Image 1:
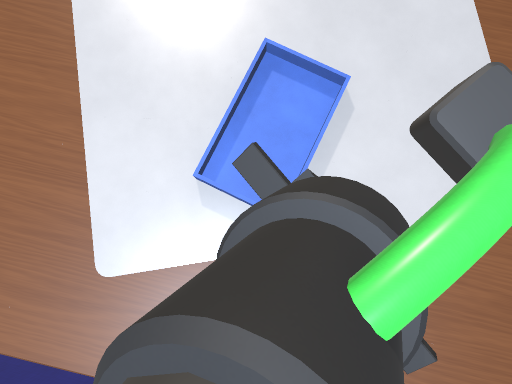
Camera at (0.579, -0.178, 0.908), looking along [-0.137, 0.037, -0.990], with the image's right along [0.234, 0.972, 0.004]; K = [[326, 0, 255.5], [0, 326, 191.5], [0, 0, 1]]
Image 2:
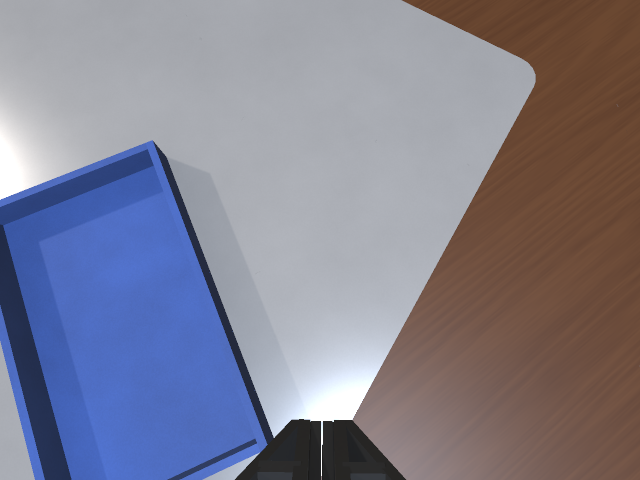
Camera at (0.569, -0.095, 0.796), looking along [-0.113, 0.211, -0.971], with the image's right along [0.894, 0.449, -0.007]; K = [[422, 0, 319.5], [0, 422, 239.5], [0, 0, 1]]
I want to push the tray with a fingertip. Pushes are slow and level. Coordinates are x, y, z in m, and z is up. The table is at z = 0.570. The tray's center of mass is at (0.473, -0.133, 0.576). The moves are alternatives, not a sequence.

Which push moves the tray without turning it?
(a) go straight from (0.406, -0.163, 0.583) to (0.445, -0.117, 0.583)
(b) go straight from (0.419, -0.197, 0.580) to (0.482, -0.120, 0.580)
(b)

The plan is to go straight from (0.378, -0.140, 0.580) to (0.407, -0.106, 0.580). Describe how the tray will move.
It slides, and turns clockwise by about 15° (seen from above).

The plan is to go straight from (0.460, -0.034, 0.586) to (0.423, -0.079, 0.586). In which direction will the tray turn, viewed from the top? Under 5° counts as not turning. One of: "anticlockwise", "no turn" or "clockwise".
anticlockwise

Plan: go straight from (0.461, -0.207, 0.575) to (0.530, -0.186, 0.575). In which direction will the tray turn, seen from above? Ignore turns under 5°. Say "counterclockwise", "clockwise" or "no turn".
counterclockwise

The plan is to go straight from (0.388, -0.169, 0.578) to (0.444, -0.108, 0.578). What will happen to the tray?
It slides, and turns clockwise by about 25° (seen from above).
